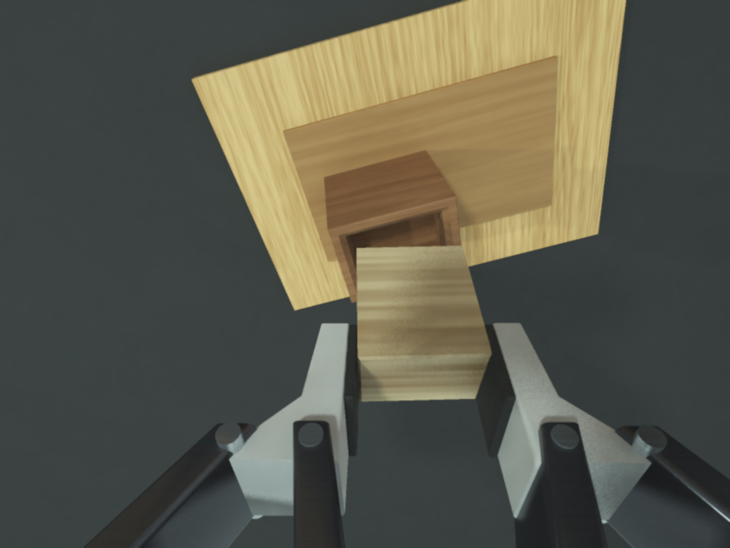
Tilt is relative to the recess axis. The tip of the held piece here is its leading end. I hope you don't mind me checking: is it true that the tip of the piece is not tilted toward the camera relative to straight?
No
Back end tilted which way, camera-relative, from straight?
Away from the camera.
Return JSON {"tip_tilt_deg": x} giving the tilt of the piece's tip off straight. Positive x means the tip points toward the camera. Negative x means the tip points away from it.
{"tip_tilt_deg": 8}
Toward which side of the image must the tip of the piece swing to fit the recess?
Left
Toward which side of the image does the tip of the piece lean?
Right
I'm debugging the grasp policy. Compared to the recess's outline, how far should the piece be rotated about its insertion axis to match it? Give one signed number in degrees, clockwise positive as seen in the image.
-12°
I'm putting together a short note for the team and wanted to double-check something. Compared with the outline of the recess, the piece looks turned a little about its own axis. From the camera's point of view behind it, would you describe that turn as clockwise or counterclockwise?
Clockwise
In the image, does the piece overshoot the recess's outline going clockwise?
Yes.
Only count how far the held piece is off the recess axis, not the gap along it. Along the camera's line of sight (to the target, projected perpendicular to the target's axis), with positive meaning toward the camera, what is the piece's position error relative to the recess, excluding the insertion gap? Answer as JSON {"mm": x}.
{"mm": 1.4}
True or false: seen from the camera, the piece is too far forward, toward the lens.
True
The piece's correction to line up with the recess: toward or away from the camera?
Away
